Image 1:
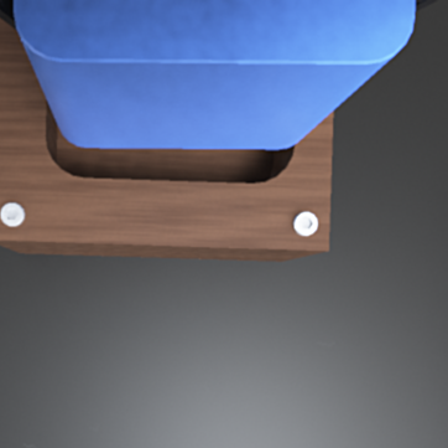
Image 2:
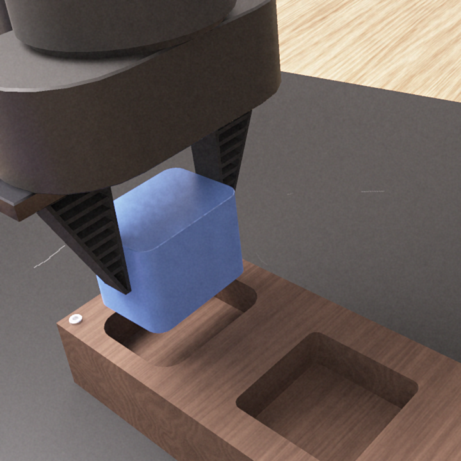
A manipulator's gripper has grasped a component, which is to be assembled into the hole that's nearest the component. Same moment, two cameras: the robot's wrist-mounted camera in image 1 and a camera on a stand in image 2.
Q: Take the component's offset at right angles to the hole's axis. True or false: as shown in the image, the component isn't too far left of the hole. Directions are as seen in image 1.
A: True
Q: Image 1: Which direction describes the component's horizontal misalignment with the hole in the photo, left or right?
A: Right
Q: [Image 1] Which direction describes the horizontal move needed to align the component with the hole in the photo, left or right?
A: Left
